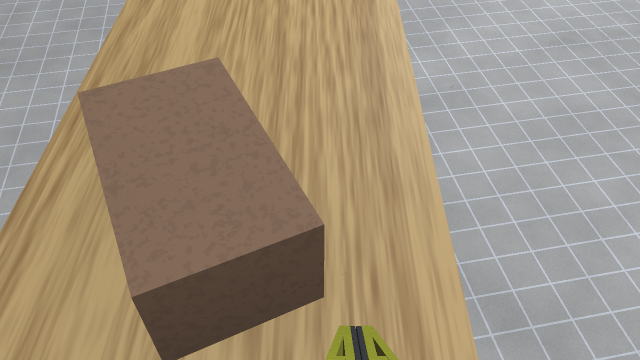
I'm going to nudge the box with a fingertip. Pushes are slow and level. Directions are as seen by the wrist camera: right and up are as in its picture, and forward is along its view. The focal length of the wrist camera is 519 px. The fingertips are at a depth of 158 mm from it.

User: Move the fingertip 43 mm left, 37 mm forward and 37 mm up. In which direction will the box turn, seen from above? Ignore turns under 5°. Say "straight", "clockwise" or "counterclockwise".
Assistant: straight

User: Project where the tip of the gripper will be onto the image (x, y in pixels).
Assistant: (234, 216)
